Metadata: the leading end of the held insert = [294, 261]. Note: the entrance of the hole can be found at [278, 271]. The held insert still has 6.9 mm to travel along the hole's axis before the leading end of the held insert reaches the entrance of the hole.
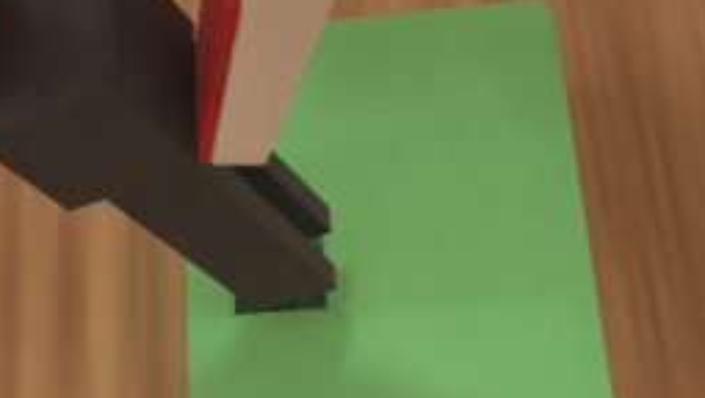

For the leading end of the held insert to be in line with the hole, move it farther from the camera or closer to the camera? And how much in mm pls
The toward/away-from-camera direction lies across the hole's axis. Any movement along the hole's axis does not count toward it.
farther, 4 mm
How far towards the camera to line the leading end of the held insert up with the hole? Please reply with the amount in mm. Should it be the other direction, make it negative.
-4
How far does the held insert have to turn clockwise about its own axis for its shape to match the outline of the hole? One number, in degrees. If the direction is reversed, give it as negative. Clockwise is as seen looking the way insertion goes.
-1
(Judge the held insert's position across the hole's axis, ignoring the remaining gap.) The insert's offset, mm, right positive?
2 mm
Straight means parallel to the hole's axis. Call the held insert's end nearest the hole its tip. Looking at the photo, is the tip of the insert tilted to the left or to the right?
To the right.
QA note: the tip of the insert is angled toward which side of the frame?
Right
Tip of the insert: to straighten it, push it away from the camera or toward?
Toward
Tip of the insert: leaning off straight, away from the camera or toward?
Away
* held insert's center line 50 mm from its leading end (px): [103, 95]
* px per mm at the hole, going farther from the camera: 6.2
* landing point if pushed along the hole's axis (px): [293, 293]
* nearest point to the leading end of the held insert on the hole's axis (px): [278, 238]
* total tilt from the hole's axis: 27°
